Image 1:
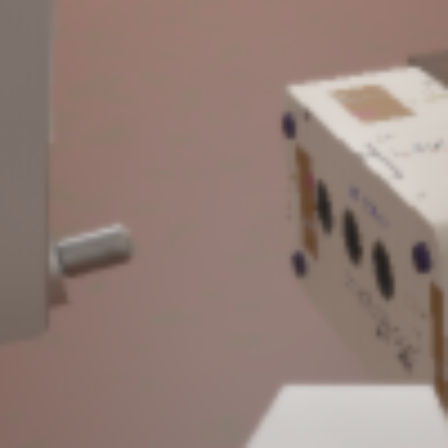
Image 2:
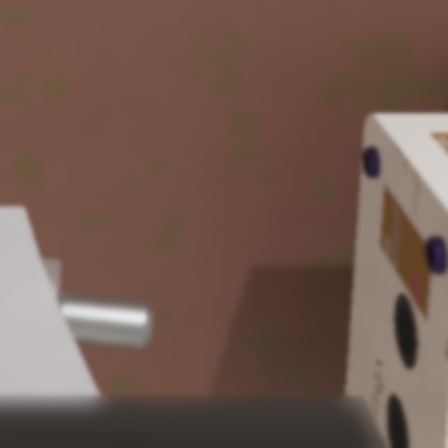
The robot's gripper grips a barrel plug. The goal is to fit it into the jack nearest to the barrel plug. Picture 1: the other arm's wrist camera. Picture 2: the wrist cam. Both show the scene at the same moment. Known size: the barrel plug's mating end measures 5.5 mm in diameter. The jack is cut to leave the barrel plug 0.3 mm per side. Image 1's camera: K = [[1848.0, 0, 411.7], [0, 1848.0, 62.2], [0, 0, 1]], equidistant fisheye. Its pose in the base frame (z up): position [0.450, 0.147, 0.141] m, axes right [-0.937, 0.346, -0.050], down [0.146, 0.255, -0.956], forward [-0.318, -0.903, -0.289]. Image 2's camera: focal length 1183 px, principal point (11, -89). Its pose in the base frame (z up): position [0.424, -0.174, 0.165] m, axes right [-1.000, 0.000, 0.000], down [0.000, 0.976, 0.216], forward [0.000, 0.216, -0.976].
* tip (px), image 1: (130, 242)
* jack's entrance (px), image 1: (324, 207)
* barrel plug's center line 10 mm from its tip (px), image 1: (63, 260)
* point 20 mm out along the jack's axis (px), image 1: (192, 230)
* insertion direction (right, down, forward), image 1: [0.94, -0.15, 0.32]
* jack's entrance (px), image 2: (405, 331)
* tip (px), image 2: (151, 325)
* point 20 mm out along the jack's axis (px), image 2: (231, 331)
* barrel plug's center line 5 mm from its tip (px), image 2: (107, 320)
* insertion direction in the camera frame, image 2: [1.00, 0.00, 0.00]
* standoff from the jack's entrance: 29.3 mm
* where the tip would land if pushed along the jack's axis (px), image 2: (405, 325)
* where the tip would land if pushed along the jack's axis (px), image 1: (323, 208)
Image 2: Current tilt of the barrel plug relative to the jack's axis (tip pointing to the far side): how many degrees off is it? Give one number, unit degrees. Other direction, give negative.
-4
